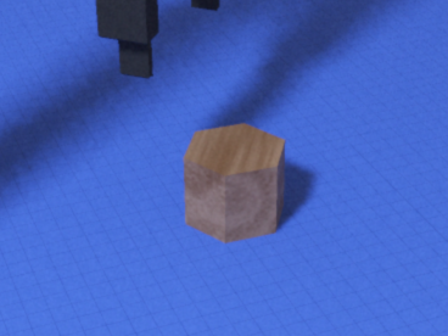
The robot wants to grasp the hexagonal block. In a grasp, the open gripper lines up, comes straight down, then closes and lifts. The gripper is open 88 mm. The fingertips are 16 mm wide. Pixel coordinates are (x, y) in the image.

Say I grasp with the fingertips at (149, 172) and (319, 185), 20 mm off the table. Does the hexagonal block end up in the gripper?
Yes.
